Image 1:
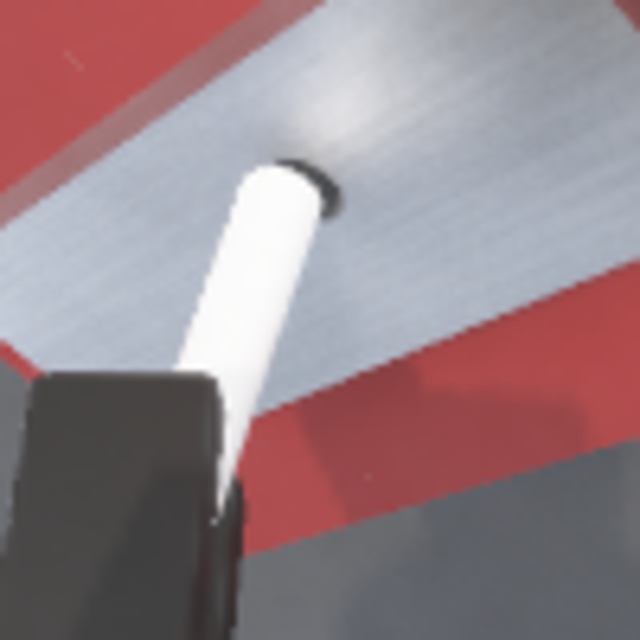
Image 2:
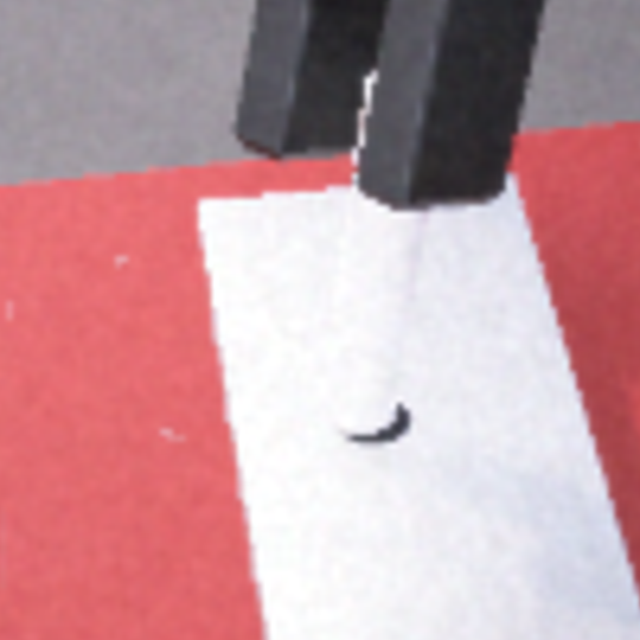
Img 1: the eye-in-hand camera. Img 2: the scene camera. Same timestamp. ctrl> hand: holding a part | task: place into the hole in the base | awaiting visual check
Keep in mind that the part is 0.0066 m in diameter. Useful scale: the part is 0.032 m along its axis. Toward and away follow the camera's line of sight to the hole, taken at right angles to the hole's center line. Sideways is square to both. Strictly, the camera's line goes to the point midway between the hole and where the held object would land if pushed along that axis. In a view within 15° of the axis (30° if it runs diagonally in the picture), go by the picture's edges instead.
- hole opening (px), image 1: (307, 190)
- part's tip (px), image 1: (286, 183)
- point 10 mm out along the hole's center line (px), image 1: (252, 277)
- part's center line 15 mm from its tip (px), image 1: (233, 337)
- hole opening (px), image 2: (373, 421)
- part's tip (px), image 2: (354, 420)
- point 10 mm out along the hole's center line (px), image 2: (366, 321)
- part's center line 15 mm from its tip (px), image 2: (379, 266)
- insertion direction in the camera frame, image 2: [0.02, 0.69, 0.73]
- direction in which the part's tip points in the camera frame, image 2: [-0.17, 0.71, 0.68]
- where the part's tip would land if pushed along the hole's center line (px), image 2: (354, 426)
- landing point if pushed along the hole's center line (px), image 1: (289, 178)
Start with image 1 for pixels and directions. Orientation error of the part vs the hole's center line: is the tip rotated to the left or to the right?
left
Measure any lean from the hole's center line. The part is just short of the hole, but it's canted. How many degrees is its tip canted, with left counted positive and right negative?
+11°
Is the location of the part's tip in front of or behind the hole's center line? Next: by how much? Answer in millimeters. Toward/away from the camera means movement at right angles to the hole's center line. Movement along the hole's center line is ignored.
in front, 0.1 mm
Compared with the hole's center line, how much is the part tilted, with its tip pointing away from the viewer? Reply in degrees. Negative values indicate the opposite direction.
-2
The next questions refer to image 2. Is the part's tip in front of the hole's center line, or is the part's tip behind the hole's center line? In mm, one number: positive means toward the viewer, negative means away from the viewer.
0.6
